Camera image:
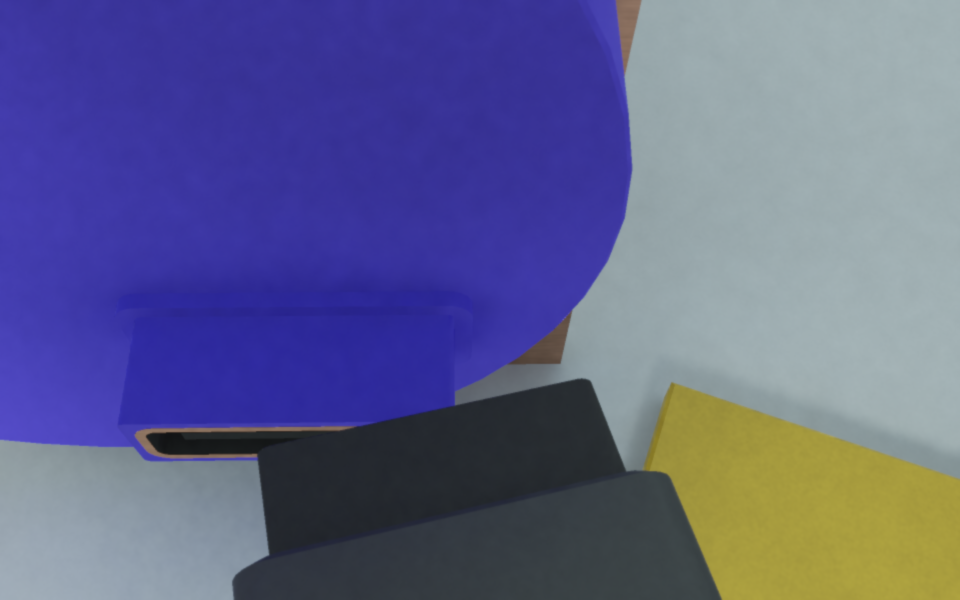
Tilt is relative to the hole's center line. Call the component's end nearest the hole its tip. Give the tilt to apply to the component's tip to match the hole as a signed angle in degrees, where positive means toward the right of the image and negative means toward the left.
+11°
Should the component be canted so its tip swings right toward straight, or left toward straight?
Right
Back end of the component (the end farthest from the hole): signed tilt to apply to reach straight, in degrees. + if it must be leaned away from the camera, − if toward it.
13°
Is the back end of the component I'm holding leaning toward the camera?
Yes.
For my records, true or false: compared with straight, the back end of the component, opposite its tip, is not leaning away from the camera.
True
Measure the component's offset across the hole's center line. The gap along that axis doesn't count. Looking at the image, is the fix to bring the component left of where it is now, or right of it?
The fix is to bring it left.
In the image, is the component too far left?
No
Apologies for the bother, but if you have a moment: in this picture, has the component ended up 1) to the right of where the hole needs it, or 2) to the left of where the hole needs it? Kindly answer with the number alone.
1
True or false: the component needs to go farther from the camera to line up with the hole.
True
